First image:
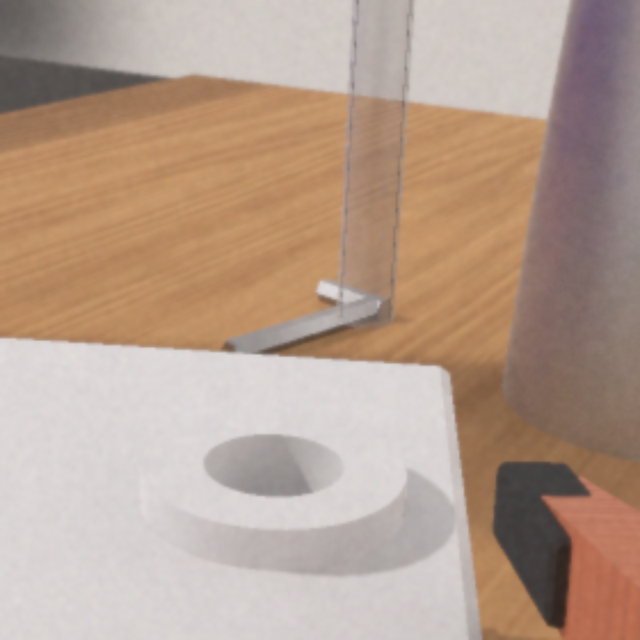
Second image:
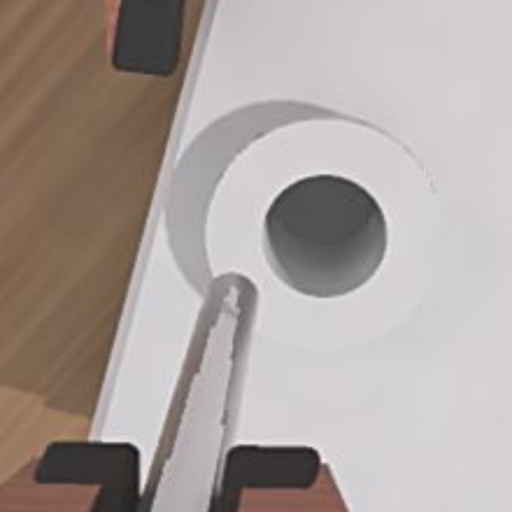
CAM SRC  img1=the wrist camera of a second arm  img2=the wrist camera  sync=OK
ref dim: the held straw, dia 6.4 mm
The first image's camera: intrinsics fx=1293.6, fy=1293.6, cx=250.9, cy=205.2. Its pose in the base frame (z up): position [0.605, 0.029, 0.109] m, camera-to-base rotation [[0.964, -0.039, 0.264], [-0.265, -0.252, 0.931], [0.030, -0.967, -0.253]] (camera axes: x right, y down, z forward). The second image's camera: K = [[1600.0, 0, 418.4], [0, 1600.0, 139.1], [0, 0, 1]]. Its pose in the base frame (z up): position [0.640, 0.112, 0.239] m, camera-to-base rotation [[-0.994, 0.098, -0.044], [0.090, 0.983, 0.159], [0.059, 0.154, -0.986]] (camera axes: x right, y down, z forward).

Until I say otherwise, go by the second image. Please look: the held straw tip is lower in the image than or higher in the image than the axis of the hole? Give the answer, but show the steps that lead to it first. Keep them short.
Tip at (231, 299), hole at (324, 236)
Gap along the axis ≈ 15.2 mm
Pushed straight in, it lands at (238, 268)
Its miss has a component of 30.8 px toward the bottom of the picture
Scale that way ≈ 7.94 px/mm
Offset = 30.8 / 7.94 = 3.9 mm
Answer: Lower
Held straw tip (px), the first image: (364, 318)
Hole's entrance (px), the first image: (273, 464)
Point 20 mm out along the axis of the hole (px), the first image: (280, 291)
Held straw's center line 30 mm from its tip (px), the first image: (380, 50)
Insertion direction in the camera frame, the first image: [-0.03, 0.97, 0.25]
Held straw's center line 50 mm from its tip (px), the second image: (195, 452)
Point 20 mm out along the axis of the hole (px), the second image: (325, 275)
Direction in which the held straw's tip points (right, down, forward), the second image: [-0.05, -0.15, 0.99]
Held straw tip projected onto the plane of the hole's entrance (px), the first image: (358, 444)
